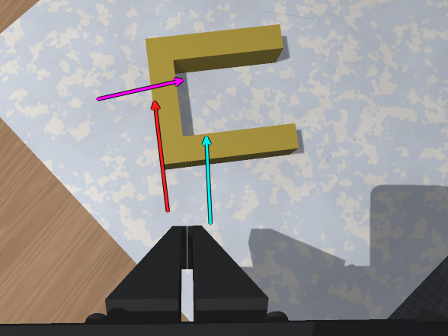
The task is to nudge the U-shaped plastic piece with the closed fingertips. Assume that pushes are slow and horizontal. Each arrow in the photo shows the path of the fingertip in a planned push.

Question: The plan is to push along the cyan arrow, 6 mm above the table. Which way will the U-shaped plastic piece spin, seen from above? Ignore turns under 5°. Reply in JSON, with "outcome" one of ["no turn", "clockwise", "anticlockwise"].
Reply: {"outcome": "no turn"}
